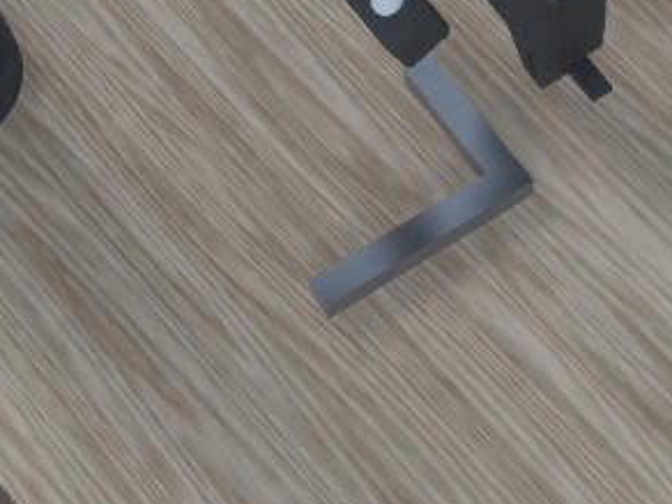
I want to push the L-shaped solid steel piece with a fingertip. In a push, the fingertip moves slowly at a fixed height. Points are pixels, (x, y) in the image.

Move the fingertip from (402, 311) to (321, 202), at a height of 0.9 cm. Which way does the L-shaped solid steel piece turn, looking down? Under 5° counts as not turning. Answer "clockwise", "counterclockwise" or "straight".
clockwise
